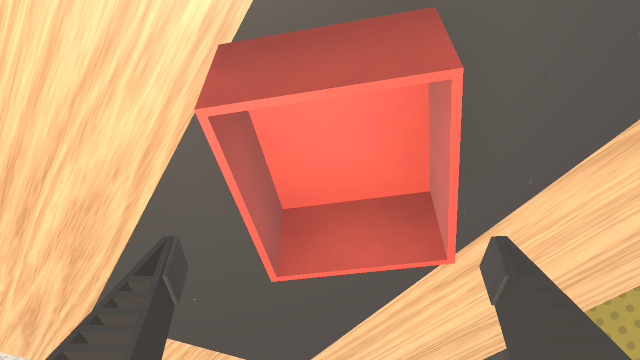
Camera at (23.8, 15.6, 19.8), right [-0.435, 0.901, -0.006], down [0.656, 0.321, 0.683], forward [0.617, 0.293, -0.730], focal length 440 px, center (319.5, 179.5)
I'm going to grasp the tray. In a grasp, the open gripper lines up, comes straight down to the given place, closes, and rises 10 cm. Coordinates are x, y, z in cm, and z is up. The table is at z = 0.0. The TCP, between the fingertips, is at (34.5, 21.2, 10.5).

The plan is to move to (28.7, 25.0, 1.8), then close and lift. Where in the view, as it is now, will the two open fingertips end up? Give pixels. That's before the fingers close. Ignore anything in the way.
(351, 38) and (591, 37)

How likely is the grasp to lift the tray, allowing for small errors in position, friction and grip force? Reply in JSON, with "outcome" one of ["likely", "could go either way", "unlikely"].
{"outcome": "unlikely"}

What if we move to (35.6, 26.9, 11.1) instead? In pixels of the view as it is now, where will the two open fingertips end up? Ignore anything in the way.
(318, 319) and (586, 320)

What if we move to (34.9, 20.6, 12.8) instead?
(144, 314) and (480, 314)
